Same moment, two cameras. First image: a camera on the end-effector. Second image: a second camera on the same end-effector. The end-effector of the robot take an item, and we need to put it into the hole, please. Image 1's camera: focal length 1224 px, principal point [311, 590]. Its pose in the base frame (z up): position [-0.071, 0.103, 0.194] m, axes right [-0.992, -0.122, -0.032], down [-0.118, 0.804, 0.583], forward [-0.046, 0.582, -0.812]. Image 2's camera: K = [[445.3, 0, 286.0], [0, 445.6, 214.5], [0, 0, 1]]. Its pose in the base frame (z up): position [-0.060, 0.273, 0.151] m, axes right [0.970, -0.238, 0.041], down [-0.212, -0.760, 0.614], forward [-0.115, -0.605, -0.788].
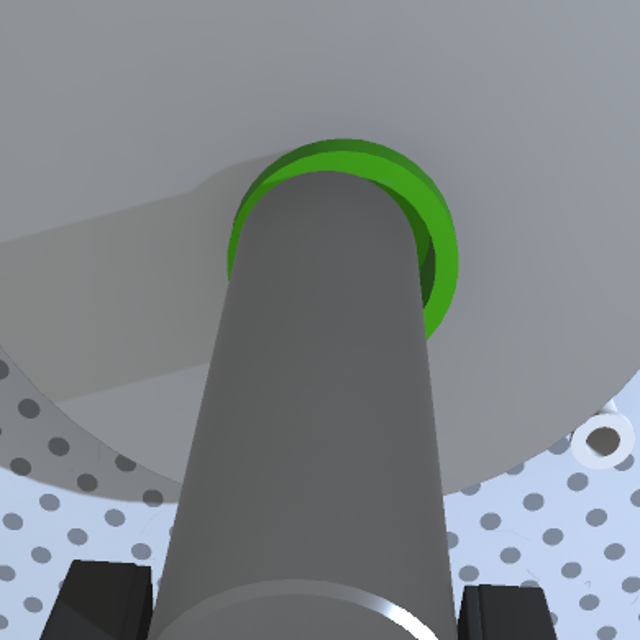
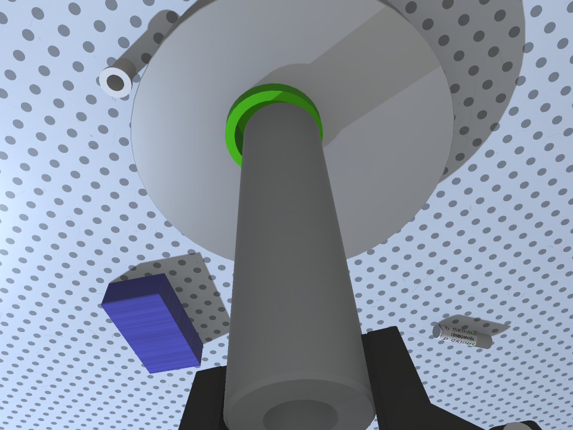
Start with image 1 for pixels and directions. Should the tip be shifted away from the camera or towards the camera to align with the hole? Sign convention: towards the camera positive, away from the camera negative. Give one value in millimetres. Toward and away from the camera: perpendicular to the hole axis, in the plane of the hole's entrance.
-1.4
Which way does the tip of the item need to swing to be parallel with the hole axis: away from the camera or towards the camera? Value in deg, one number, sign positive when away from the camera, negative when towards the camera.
0
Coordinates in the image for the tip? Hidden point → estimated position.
[326, 261]
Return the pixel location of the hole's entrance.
[342, 269]
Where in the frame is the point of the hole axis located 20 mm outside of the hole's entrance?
[341, 313]
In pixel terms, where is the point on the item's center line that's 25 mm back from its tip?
[323, 317]
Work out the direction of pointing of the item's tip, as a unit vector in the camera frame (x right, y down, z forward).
[0.03, -0.58, 0.81]
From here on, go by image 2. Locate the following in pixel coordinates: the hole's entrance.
[274, 137]
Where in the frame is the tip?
[281, 138]
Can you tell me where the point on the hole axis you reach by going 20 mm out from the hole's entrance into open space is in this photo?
[275, 161]
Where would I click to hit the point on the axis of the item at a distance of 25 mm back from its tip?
[283, 169]
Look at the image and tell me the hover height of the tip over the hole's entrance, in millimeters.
0.1
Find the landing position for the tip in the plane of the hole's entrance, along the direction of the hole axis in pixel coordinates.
[281, 138]
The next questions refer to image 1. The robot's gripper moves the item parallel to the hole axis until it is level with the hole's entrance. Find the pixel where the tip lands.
[326, 261]
